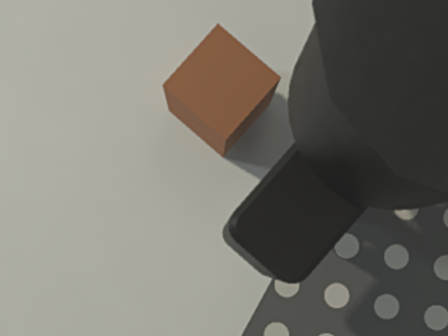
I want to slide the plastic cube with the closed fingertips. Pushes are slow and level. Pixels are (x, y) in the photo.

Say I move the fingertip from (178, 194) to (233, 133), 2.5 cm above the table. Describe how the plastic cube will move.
It slides, and turns counterclockwise by about 25° (seen from above).
